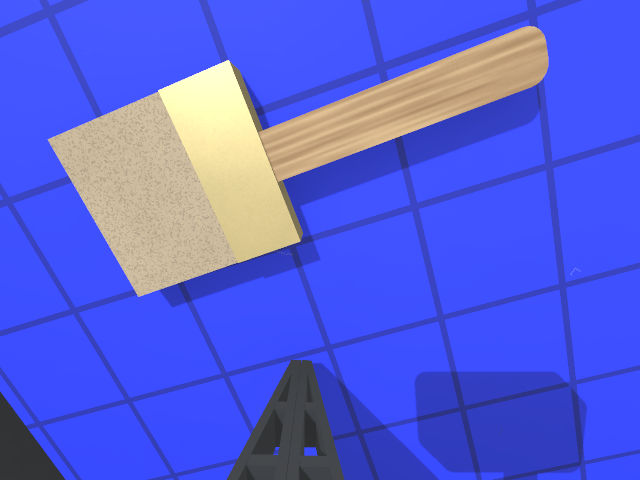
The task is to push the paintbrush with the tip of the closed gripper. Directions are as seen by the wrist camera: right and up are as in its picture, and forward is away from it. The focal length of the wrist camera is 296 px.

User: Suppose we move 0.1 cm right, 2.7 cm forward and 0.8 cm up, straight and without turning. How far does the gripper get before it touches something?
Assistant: About 0.9 cm

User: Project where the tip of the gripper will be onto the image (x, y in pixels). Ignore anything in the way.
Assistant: (305, 337)

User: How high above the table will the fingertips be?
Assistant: -2.0 cm

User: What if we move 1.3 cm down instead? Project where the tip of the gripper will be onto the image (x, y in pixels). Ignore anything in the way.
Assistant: (301, 403)

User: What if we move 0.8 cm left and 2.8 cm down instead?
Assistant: (283, 436)

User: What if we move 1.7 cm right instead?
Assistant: (339, 374)

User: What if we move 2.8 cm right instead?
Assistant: (364, 374)
